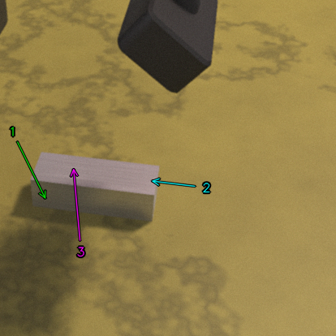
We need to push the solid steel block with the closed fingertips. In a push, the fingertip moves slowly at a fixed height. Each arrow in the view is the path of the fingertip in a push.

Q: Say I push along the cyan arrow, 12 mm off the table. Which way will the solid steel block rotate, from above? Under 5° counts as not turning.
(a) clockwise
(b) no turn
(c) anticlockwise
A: b
